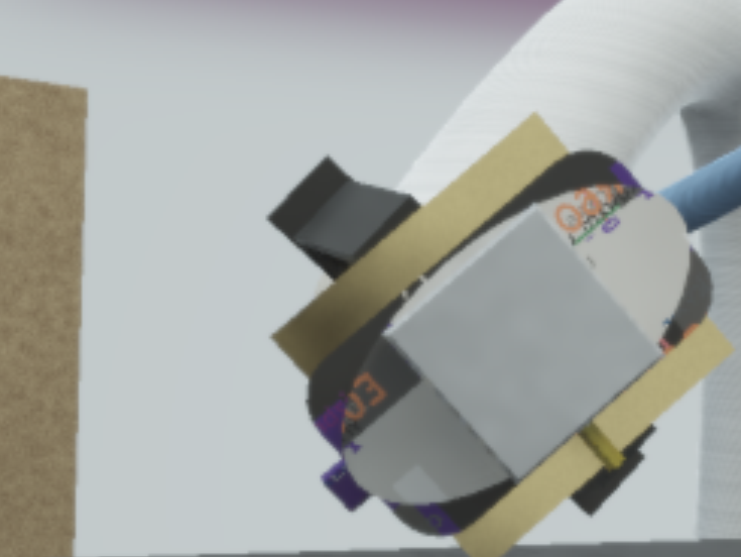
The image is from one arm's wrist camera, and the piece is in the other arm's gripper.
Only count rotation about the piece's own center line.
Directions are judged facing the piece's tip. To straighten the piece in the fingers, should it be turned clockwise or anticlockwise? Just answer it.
anticlockwise
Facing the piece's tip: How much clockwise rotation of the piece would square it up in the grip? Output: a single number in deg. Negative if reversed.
-5.7
